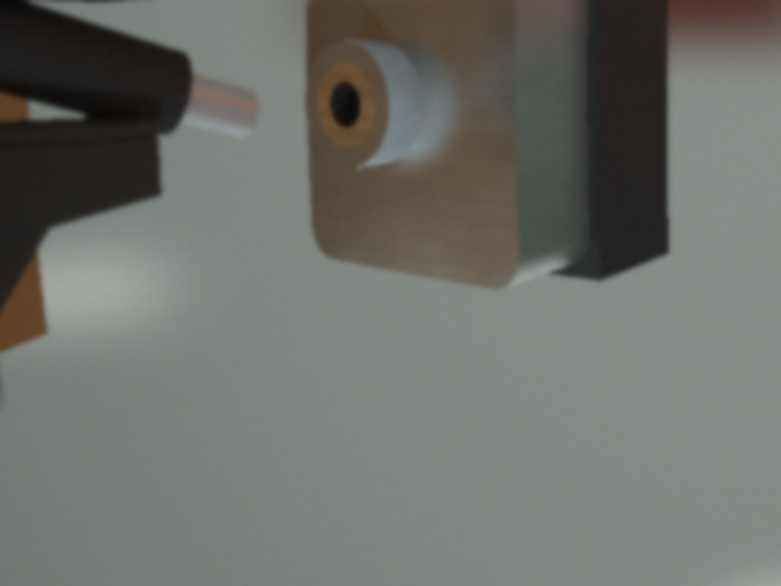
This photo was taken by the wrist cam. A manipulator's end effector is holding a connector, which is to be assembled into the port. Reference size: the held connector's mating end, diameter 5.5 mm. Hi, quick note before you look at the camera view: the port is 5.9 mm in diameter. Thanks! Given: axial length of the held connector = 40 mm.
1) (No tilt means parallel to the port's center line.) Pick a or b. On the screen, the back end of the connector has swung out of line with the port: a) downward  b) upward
b

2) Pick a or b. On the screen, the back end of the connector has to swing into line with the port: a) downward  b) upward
a

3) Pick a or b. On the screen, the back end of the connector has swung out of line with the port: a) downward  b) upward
b

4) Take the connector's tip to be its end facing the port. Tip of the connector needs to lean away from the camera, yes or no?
Yes
